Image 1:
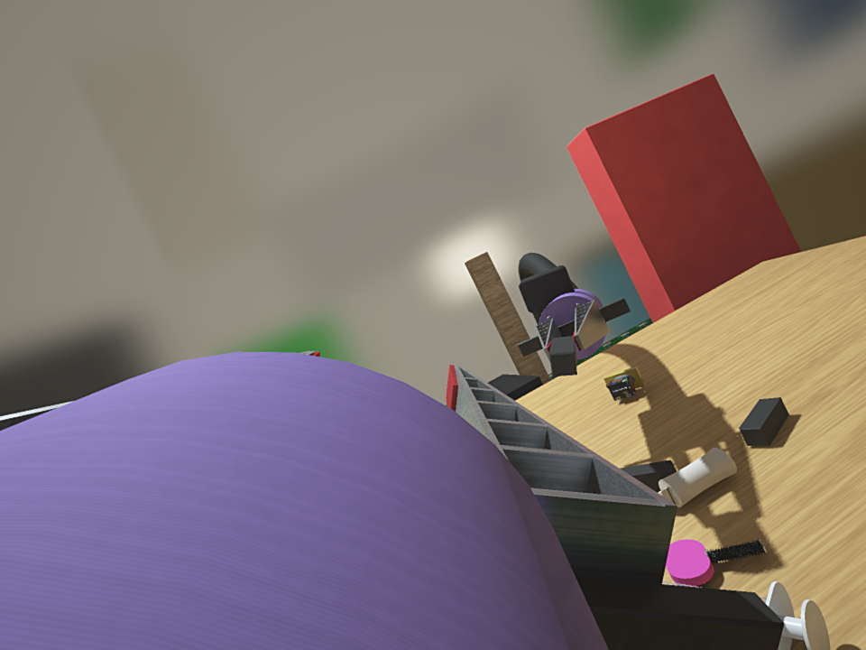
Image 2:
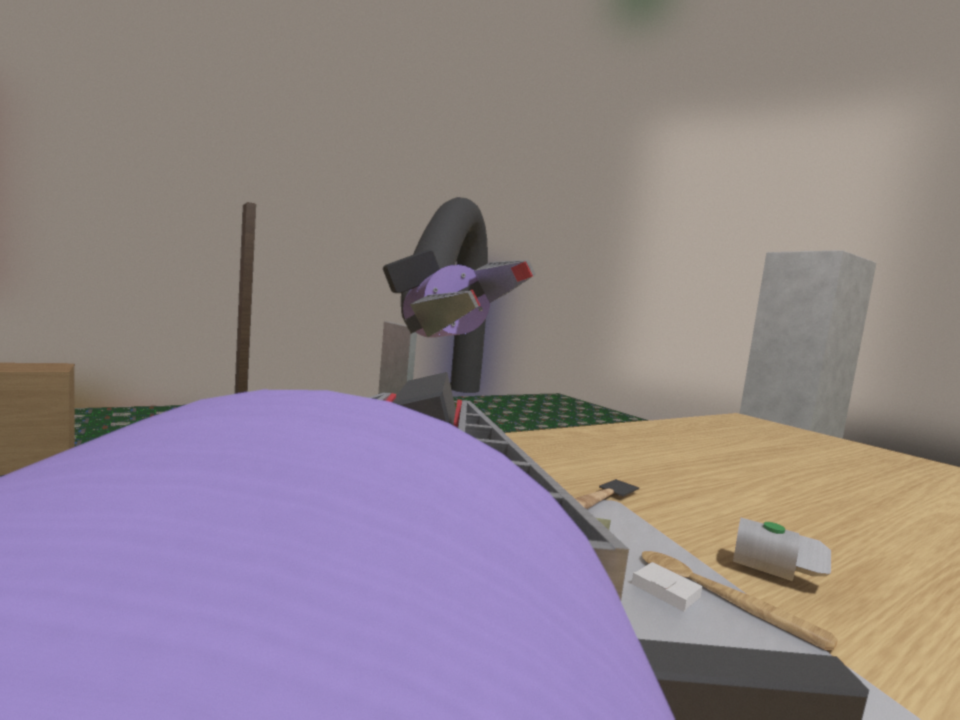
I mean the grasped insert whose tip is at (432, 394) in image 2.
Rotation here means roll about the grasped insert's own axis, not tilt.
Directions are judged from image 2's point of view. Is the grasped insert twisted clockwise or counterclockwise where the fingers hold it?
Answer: counterclockwise
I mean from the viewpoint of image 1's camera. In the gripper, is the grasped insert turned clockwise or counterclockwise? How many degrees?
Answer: clockwise, 18°
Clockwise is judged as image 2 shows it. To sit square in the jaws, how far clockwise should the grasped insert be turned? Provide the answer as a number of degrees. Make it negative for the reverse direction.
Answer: 18
